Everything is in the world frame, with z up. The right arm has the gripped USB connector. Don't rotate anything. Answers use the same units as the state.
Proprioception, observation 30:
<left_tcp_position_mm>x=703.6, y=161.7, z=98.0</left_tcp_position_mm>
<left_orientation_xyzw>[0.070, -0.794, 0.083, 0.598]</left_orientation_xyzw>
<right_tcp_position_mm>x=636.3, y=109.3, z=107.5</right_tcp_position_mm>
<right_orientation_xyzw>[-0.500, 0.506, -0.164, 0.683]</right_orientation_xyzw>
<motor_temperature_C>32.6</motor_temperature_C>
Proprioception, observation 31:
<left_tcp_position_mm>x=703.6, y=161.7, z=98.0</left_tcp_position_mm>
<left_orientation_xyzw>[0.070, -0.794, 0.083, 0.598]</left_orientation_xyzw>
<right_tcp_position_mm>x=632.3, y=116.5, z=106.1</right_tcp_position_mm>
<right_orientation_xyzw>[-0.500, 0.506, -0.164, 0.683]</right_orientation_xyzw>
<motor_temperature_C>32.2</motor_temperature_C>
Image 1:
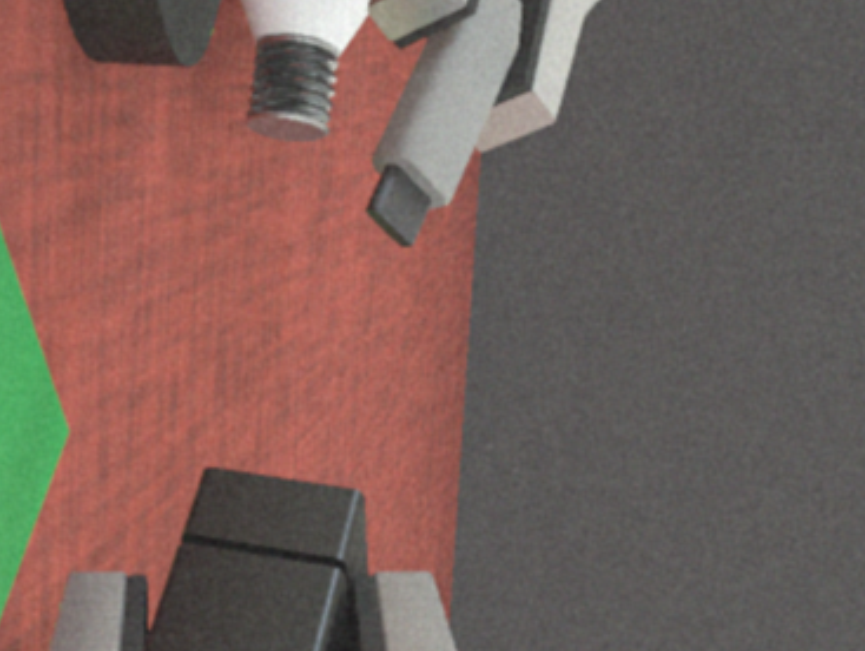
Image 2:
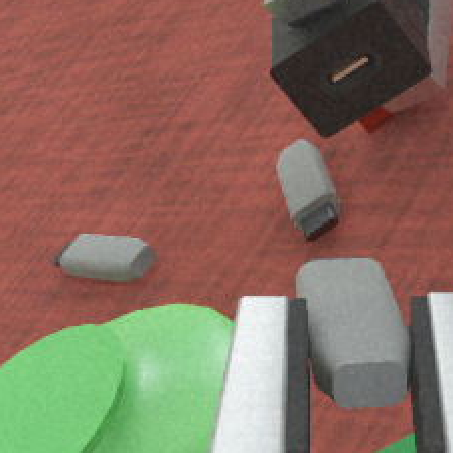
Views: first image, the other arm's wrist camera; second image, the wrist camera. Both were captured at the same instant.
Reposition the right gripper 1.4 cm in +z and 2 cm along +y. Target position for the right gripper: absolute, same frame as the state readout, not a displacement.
x=632.3, y=136.5, z=120.1
